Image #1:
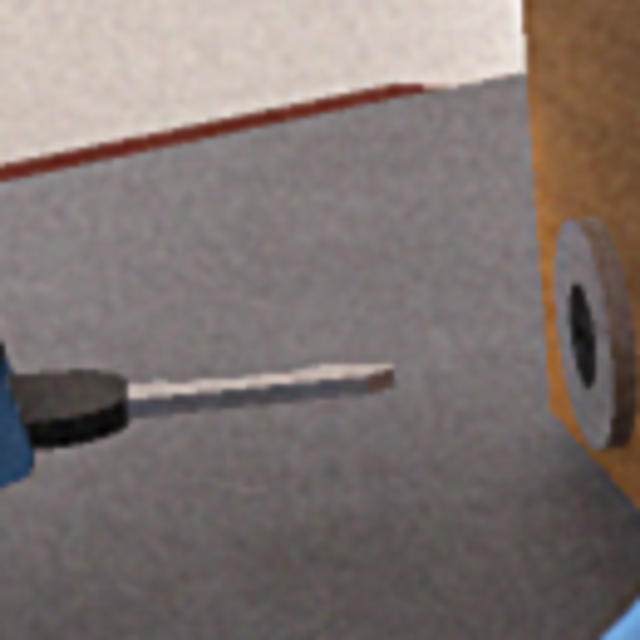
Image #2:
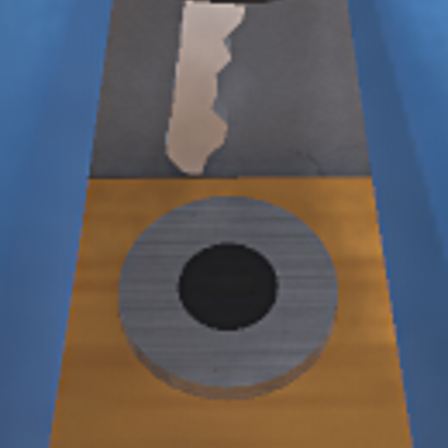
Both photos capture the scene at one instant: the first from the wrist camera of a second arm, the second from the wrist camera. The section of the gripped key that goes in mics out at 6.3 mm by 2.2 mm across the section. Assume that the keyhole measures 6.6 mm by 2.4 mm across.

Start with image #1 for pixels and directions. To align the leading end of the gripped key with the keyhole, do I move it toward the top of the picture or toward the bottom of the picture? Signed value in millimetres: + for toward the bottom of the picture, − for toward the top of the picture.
-1.9
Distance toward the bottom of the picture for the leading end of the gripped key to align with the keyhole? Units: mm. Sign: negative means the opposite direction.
-1.9
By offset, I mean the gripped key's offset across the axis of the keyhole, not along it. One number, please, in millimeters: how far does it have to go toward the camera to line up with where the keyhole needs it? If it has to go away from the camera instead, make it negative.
-3.6 mm
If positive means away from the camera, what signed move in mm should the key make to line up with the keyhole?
+3.6 mm
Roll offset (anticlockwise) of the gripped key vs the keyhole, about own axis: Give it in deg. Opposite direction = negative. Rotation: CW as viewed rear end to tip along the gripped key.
0
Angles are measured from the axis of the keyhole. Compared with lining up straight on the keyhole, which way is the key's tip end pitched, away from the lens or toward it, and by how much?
Toward the lens, 6°
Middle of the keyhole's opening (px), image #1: (582, 335)
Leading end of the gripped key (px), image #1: (394, 374)
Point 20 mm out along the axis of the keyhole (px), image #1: (407, 356)
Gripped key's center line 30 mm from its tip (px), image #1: (107, 403)
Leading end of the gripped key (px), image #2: (192, 165)
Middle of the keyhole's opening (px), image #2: (228, 286)
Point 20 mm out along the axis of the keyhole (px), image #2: (227, 184)
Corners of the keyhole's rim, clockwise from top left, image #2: (201, 277), (254, 277), (254, 294), (201, 294)
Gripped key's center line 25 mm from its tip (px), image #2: (214, 10)
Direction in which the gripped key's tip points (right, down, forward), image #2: [-0.12, 0.78, 0.62]
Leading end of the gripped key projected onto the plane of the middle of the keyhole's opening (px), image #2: (195, 280)
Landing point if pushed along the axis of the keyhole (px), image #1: (591, 351)
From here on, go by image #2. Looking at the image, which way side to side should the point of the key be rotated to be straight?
Right
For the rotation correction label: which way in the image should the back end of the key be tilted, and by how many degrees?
Left, 6°
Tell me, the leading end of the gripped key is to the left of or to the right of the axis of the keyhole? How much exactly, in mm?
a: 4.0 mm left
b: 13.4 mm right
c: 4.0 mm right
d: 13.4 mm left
a
